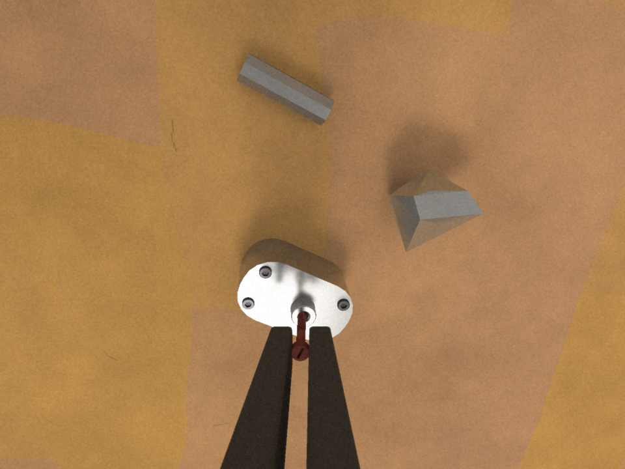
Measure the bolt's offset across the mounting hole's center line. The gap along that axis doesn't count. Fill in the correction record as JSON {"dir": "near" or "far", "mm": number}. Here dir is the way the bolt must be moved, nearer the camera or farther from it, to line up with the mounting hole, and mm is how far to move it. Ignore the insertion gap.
{"dir": "far", "mm": 0.8}
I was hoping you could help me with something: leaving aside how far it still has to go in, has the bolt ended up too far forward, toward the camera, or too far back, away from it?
forward
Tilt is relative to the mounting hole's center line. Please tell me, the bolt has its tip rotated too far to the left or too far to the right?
Too far to the right.
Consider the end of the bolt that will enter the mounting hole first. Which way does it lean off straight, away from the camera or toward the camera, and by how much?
Away from the camera, 7°
